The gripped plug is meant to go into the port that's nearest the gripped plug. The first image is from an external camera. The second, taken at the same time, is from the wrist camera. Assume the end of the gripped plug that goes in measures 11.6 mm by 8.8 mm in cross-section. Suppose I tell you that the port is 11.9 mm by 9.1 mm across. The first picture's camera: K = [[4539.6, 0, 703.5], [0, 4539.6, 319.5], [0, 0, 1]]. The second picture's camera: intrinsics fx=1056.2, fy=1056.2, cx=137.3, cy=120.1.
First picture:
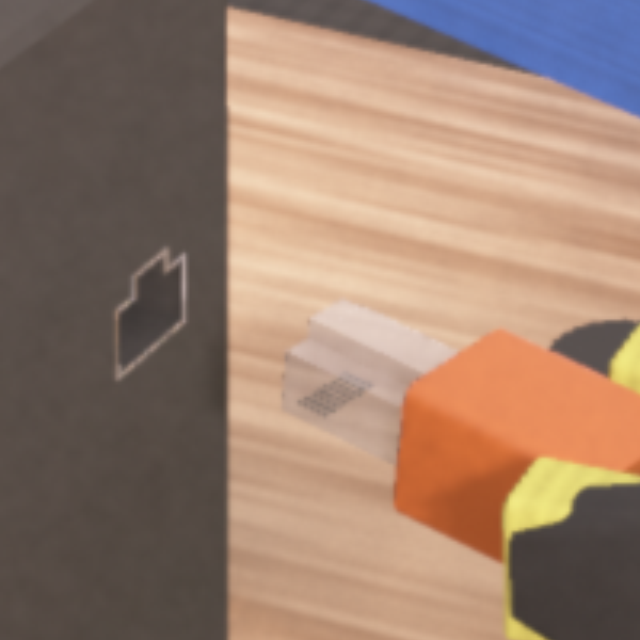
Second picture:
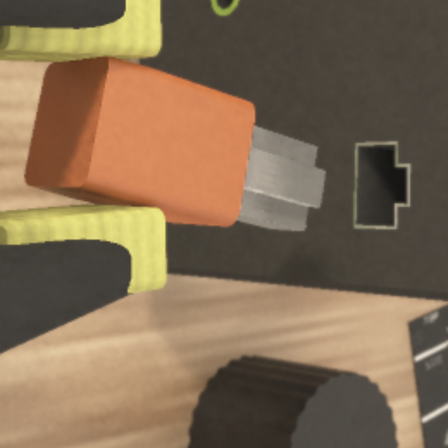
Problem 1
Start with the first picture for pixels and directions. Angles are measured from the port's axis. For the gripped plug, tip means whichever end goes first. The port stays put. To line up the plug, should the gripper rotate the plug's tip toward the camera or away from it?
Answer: Rotate the tip 5° toward the camera.
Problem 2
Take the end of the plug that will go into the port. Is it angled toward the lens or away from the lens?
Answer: Away from the lens
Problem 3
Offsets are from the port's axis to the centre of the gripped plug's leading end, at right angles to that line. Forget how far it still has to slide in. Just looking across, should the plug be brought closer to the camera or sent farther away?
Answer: closer
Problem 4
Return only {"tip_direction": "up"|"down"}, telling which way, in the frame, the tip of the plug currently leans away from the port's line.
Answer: {"tip_direction": "up"}
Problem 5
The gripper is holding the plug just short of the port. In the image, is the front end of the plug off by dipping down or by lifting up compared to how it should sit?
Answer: up
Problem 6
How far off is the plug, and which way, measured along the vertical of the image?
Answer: 1 mm toward the top
